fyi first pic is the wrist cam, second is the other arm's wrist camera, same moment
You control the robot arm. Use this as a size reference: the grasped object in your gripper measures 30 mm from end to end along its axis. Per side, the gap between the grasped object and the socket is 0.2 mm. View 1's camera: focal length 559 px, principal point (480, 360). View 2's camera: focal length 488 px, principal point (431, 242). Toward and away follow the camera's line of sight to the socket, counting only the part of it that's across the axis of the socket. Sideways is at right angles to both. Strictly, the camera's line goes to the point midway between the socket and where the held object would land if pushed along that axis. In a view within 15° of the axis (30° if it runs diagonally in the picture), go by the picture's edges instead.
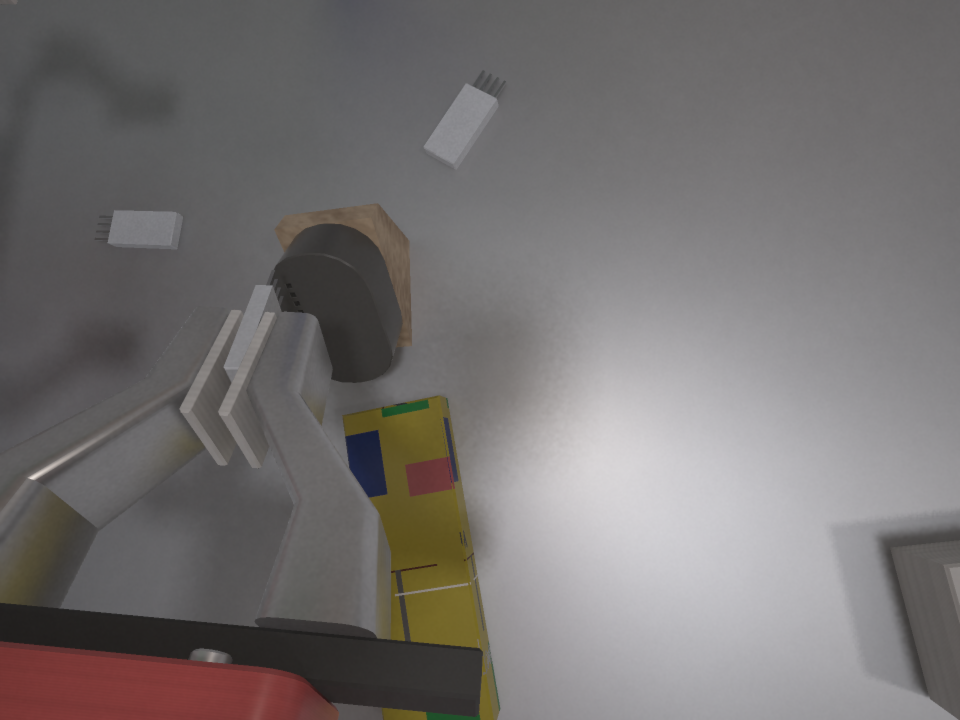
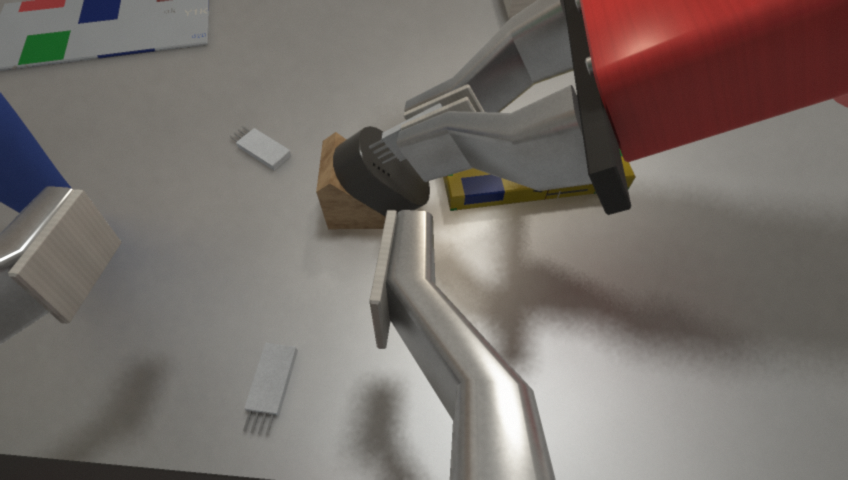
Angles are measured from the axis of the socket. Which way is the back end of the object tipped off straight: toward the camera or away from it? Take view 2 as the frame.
The back end is tipped away from the camera.

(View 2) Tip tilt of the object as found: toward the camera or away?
As found, the tip is tilted 8.0° toward the camera.

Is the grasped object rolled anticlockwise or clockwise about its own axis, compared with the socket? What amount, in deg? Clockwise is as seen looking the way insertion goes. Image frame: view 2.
clockwise, 10.9 degrees

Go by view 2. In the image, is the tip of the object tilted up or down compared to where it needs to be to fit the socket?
up

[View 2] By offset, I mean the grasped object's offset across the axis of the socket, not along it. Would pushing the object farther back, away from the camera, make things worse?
No

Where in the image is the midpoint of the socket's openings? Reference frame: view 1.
(294, 299)

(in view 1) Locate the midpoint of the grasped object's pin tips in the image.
(278, 284)

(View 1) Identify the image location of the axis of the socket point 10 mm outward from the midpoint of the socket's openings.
(280, 324)

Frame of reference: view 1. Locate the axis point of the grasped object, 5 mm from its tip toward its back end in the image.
(273, 299)

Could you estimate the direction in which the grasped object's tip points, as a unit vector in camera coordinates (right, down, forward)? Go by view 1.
[-0.01, -0.75, 0.66]

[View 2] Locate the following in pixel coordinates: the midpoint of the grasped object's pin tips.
(376, 155)

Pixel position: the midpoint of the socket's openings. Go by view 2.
(381, 169)

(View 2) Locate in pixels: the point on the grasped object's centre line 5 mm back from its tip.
(387, 149)

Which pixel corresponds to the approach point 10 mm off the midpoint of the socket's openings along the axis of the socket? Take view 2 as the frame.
(401, 158)

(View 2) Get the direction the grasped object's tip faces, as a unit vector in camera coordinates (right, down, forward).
[-0.85, 0.33, 0.41]

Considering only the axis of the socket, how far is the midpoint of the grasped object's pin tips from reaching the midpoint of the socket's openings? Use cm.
0.40 cm

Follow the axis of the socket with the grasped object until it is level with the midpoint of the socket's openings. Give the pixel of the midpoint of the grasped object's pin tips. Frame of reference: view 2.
(368, 159)

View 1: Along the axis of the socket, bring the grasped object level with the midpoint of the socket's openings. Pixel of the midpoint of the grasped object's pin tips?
(284, 274)
